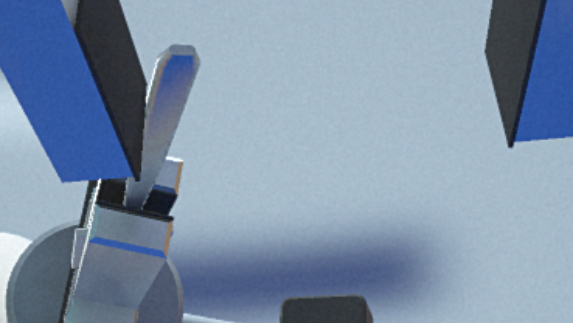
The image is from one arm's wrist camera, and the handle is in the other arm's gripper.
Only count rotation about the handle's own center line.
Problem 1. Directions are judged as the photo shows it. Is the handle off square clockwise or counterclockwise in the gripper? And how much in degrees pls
counterclockwise, 15°
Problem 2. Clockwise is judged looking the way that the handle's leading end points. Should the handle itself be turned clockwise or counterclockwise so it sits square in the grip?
counterclockwise
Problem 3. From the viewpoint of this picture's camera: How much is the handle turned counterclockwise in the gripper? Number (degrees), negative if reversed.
+15
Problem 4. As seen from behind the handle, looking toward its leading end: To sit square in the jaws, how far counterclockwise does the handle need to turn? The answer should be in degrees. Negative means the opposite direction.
+15
